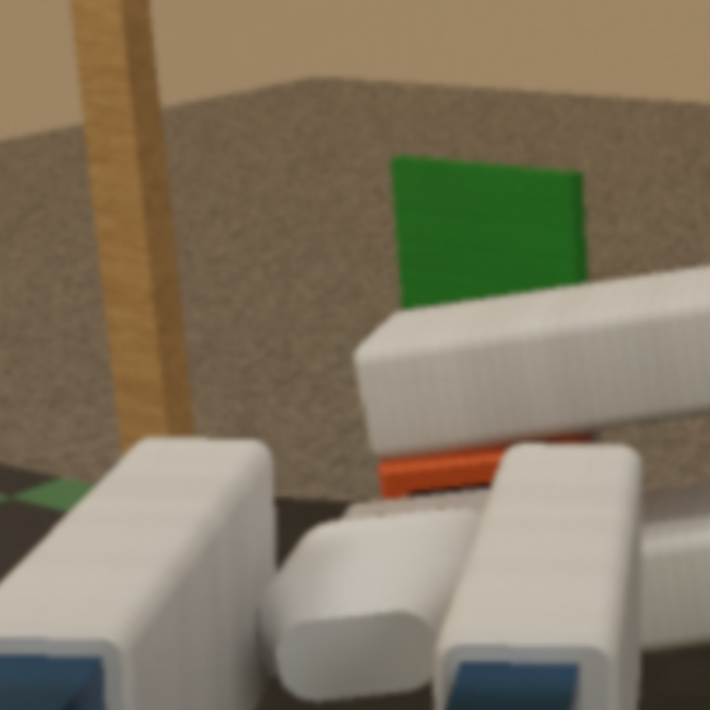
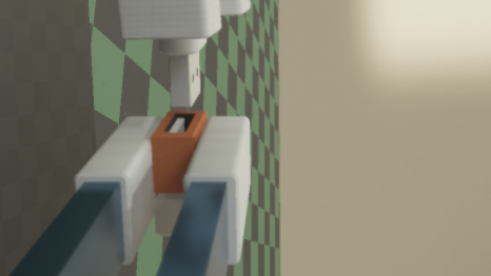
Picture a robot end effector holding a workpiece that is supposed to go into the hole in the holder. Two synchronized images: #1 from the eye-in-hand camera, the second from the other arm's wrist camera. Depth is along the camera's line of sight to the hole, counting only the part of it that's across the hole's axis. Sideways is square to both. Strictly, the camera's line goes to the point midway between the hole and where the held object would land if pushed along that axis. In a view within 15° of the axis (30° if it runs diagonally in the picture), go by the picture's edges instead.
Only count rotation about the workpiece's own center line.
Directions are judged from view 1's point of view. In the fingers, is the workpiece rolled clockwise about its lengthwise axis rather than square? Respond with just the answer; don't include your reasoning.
no
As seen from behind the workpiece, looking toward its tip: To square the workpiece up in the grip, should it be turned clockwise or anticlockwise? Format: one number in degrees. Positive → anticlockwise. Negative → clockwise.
-8
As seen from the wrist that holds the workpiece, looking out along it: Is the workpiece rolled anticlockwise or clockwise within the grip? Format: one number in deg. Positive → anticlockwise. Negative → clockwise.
8
